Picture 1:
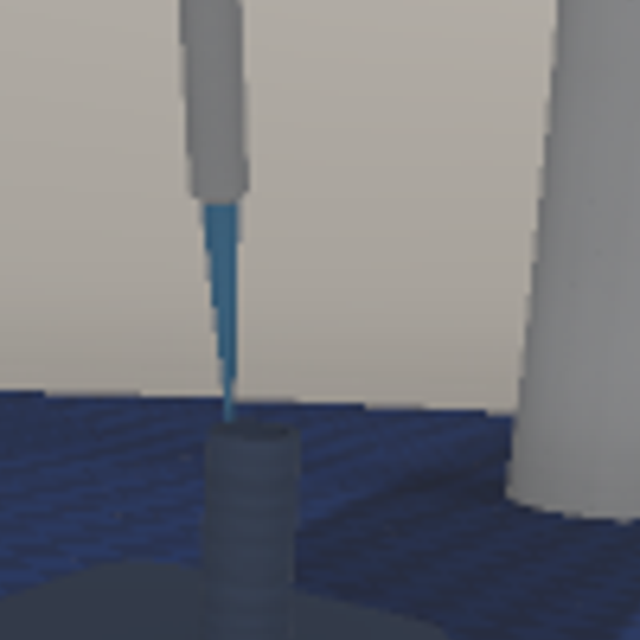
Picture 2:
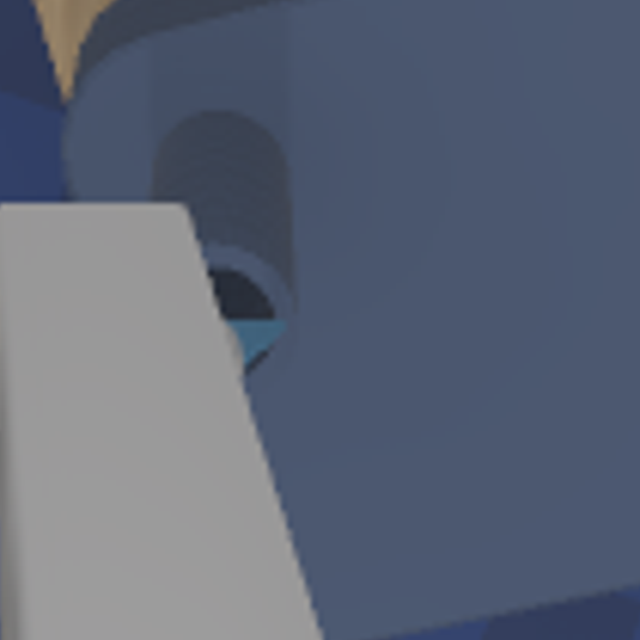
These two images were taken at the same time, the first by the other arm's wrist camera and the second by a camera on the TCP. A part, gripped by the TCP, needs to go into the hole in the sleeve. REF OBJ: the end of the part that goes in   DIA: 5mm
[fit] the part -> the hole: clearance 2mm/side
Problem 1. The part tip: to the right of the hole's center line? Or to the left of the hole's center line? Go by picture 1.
Left
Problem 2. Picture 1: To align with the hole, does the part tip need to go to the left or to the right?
Right
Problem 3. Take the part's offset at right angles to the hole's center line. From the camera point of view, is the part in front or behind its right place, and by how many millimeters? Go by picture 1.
Behind, 3.5 mm
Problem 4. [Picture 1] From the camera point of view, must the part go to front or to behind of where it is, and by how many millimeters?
To front, 3.5 mm
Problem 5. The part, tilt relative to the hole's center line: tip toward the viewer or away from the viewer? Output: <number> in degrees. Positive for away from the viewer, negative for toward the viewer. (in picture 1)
19.1
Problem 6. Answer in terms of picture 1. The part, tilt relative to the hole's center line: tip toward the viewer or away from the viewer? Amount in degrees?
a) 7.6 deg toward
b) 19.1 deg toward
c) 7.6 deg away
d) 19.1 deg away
d
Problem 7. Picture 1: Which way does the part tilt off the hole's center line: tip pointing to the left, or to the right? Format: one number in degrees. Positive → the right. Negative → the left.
4.7
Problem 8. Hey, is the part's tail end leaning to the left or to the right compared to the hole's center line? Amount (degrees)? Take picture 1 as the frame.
Left, 4.7 deg
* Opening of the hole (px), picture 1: (254, 430)
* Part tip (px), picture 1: (230, 421)
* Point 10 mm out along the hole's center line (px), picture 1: (258, 356)
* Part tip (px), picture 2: (279, 326)
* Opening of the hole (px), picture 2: (218, 323)
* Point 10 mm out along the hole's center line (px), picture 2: (217, 372)
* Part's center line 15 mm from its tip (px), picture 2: (242, 340)
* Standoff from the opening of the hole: 0.3 mm
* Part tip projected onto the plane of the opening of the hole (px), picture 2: (279, 324)
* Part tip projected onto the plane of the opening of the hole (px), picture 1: (230, 423)
